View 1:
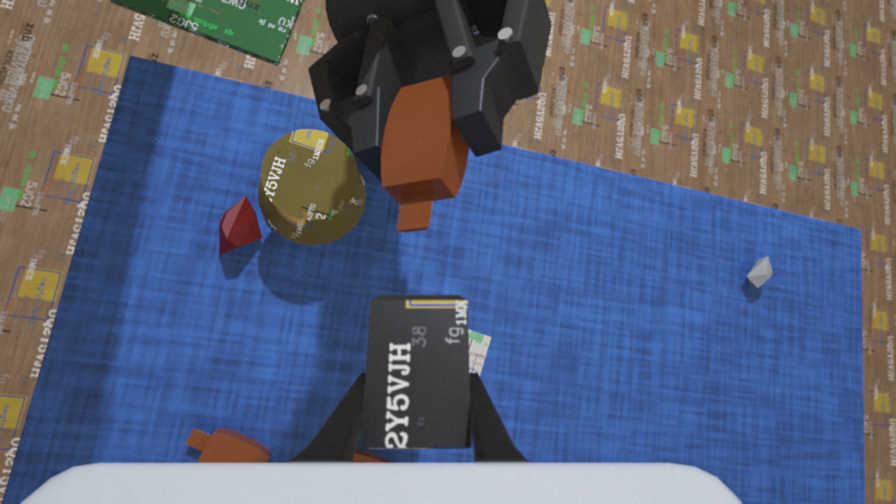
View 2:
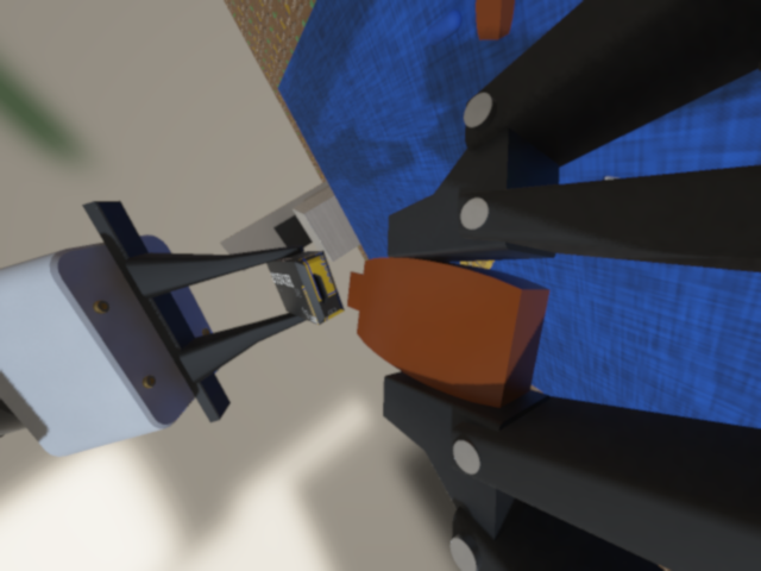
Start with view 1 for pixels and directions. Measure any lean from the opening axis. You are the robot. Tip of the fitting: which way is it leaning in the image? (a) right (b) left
b
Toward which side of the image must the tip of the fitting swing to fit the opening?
Right
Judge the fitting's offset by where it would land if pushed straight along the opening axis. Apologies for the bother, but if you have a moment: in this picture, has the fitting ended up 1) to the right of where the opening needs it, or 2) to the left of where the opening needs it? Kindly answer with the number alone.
2
